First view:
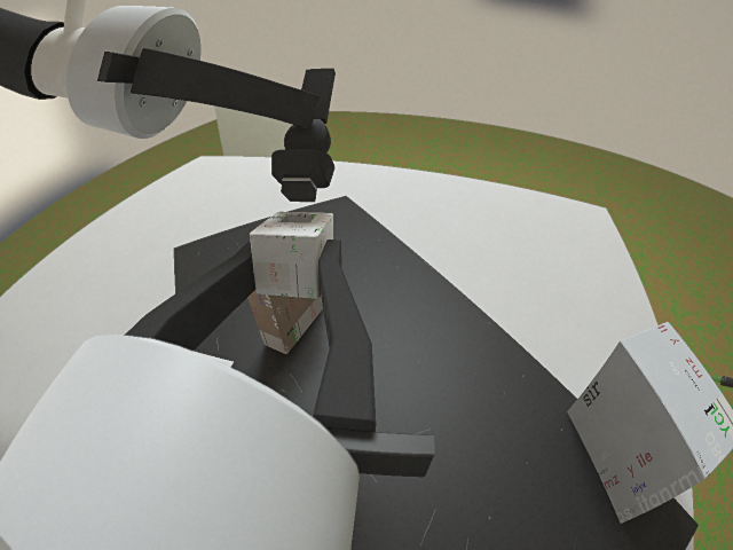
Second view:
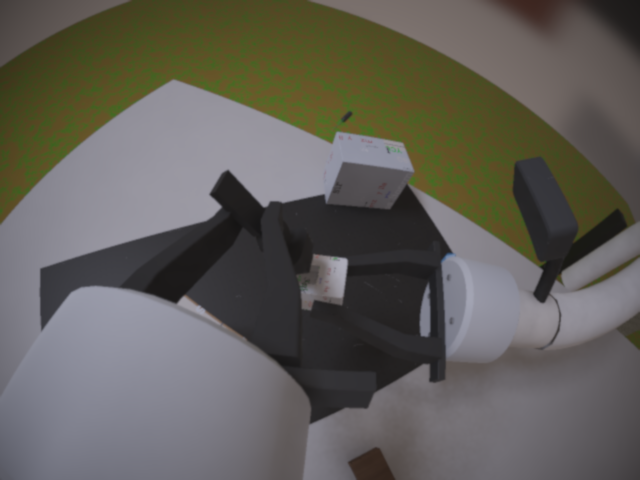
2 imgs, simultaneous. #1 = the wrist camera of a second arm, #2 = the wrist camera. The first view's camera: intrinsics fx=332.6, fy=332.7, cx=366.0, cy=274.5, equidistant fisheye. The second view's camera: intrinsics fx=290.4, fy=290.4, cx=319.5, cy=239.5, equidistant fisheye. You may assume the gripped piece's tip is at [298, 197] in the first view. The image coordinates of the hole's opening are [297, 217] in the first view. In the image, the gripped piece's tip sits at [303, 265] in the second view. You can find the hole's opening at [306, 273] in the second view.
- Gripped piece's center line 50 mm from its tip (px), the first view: [313, 107]
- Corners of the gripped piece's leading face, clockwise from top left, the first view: [281, 193], [307, 193], [314, 202], [289, 201]
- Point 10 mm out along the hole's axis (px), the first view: [297, 196]
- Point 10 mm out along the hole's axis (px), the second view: [306, 265]
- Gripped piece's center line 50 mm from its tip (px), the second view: [251, 214]
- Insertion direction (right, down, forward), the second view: [0.00, 0.59, 0.81]
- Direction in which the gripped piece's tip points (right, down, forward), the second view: [0.51, 0.58, 0.64]
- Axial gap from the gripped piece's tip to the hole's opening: 9.2 mm
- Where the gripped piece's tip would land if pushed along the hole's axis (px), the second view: [304, 272]
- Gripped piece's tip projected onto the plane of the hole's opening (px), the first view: [298, 216]
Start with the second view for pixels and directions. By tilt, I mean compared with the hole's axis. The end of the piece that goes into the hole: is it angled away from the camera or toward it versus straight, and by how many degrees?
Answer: Toward the camera, 10°
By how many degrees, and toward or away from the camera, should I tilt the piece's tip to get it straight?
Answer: 10 degrees, away from the camera.
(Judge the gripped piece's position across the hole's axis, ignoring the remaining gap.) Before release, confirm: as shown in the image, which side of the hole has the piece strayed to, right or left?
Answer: Left
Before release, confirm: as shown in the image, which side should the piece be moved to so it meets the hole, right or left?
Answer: Right
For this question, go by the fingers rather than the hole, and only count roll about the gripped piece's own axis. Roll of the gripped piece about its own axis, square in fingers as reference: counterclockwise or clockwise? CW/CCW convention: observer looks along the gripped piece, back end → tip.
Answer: Clockwise
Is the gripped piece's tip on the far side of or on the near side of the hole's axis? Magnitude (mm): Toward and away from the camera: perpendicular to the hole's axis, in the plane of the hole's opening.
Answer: Far side, 0.5 mm
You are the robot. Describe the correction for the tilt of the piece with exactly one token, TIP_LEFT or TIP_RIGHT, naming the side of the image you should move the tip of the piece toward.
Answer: TIP_LEFT
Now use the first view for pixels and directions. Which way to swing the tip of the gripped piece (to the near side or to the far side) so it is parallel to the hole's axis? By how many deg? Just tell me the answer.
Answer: Far side, 29 degrees
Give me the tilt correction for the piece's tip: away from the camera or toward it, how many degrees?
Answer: Away from the camera, 29°
